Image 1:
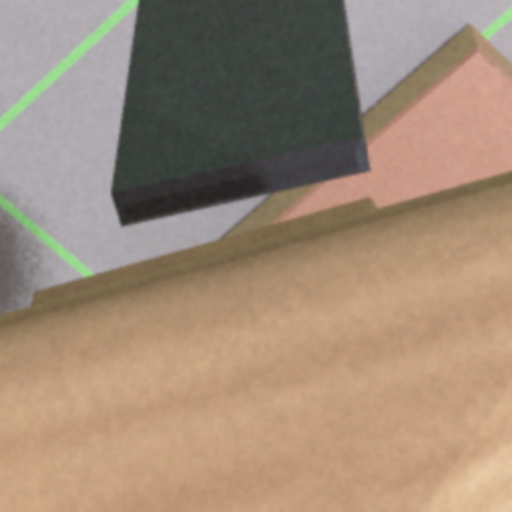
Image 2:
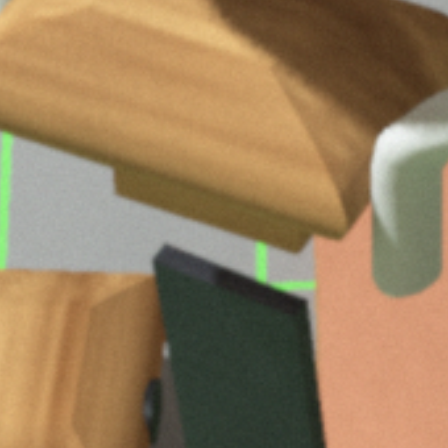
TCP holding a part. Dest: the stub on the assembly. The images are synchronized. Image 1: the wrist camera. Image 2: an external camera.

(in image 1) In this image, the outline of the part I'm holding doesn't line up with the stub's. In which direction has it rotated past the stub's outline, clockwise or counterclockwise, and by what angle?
Counterclockwise, 4°.

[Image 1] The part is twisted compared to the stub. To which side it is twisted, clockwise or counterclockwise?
Counterclockwise

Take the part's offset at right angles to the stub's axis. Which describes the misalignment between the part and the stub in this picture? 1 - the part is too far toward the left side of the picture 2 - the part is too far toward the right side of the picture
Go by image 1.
1

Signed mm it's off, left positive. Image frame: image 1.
1.7 mm

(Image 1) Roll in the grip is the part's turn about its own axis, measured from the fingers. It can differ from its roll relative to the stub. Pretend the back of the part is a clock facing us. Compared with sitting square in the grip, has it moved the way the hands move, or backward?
It has moved backward, 16°.

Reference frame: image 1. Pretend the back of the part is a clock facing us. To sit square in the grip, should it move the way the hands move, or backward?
It should move the way the hands move, 16°.

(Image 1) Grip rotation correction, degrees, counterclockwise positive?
-16°

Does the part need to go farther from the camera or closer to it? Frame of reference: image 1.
Farther from the camera, by 1.1 mm.

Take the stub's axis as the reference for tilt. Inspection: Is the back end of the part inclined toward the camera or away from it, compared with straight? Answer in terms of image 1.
The back end is inclined 8° away from the camera.

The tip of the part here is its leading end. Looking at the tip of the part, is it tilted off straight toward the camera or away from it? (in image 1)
Toward

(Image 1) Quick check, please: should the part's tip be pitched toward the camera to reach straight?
No

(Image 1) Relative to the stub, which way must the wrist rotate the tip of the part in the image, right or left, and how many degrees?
Right, 3 degrees
